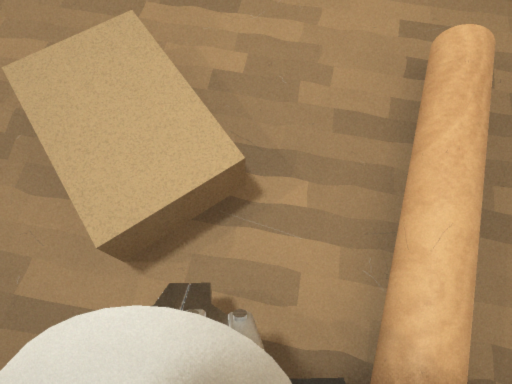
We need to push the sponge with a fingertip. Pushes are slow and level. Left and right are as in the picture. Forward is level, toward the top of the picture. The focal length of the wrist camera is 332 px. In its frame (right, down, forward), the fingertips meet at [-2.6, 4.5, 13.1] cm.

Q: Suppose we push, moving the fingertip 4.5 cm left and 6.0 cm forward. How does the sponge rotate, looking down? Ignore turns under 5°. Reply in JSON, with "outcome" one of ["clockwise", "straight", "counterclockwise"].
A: {"outcome": "clockwise"}
